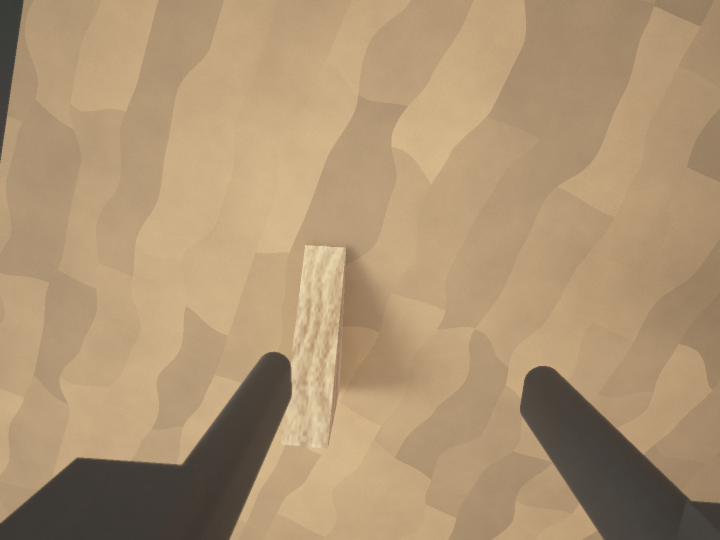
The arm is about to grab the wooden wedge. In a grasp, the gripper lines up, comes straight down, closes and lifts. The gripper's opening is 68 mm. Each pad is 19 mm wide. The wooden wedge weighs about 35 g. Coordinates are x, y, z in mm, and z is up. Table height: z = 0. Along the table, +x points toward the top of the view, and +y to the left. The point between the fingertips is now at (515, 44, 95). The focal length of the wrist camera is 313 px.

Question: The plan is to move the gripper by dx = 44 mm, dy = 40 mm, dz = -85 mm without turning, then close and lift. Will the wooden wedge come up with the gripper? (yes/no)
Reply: no

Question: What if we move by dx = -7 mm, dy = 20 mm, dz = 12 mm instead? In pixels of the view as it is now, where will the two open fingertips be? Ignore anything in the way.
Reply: (211, 422) and (461, 438)

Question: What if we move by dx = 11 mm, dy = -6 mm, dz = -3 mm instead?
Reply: (311, 343) and (540, 355)
